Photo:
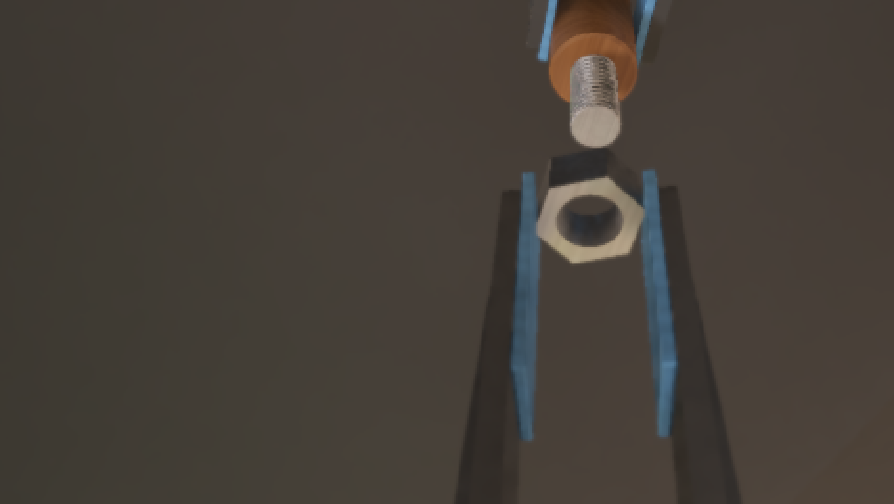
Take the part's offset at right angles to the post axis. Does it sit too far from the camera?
No.
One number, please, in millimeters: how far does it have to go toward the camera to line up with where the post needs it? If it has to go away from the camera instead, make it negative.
-4.2 mm
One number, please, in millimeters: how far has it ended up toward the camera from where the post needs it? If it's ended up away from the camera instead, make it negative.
+4.2 mm
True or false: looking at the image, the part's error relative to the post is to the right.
False
